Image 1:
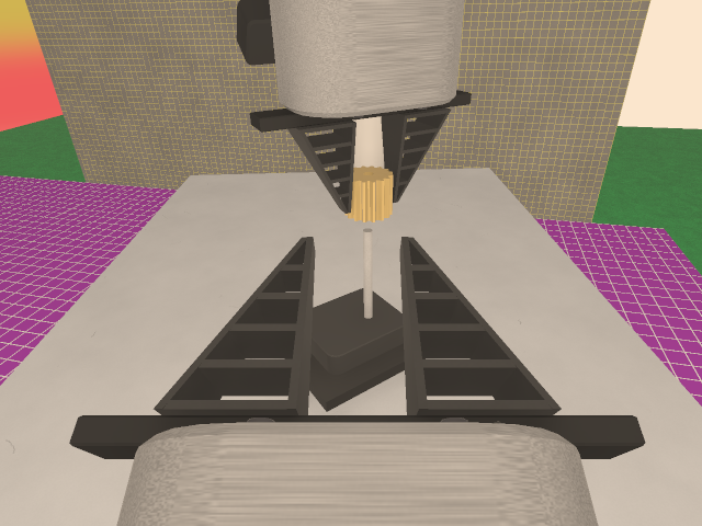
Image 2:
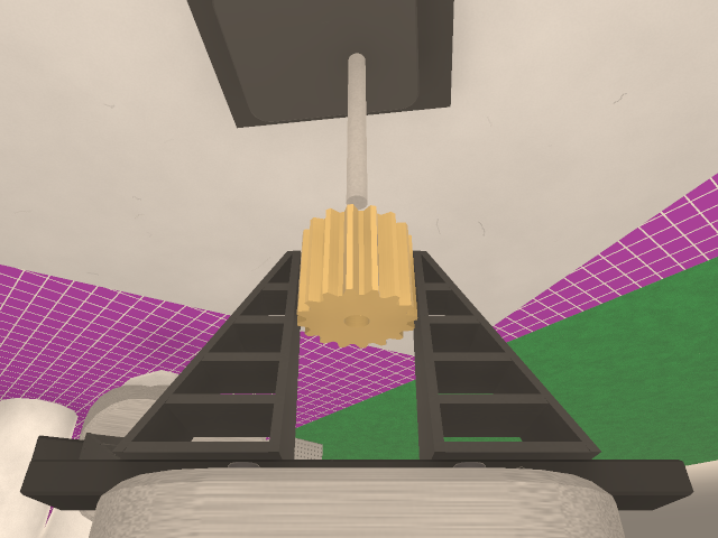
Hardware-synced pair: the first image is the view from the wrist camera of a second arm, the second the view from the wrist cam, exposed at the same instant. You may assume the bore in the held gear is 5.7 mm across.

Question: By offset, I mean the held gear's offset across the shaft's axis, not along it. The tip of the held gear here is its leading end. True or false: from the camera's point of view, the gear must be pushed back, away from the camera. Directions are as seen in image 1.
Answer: True
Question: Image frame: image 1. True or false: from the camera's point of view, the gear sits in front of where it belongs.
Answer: True
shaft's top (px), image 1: (367, 230)
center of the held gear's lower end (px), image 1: (368, 212)
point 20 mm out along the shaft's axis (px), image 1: (367, 197)
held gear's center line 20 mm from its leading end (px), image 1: (368, 178)
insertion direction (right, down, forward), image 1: [0.02, 0.87, 0.49]
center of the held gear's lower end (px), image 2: (356, 240)
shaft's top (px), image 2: (356, 202)
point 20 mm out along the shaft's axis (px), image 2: (356, 266)
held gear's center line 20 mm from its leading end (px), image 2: (356, 311)
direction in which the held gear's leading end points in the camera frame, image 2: [0.00, -0.83, 0.56]
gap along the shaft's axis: 11.5 mm
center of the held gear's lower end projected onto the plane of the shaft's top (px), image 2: (356, 205)
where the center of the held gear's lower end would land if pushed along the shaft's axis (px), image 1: (368, 231)
